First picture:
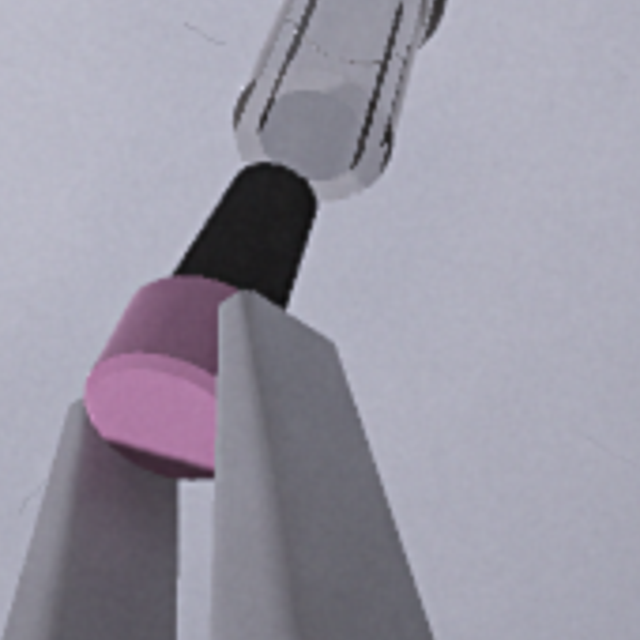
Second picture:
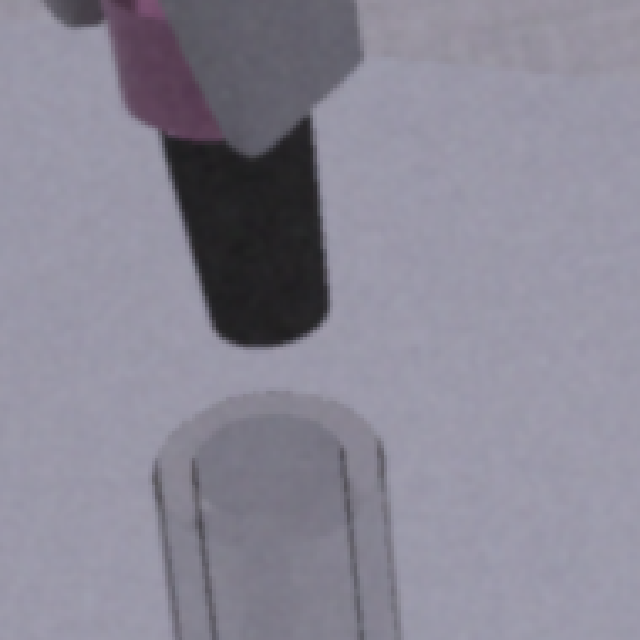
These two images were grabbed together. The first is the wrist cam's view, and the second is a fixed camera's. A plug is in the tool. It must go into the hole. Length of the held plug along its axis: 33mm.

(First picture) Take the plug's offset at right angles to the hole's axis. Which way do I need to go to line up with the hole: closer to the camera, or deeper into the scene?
Deeper into the scene.
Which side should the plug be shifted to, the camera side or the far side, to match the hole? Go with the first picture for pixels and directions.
The far side, 1.0 mm.
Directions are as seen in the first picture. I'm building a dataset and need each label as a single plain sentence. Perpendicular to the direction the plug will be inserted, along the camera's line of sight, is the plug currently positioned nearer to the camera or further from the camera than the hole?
It is positioned nearer to the camera.
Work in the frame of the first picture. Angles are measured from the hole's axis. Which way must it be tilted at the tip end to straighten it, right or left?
left
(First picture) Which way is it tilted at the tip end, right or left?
right
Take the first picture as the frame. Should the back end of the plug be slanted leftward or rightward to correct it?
It should be slanted rightward.
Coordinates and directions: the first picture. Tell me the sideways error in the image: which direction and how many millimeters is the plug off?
Left, 1.5 mm
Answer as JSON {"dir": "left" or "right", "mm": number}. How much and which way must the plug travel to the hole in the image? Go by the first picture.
{"dir": "right", "mm": 1.5}
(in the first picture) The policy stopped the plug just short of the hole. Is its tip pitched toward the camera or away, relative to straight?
Its tip is pitched toward the camera.
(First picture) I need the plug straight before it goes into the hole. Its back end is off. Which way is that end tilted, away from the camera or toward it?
Away from the camera.
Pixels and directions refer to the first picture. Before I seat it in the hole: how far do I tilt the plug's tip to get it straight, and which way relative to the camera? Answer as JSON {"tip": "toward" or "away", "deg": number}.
{"tip": "away", "deg": 5}
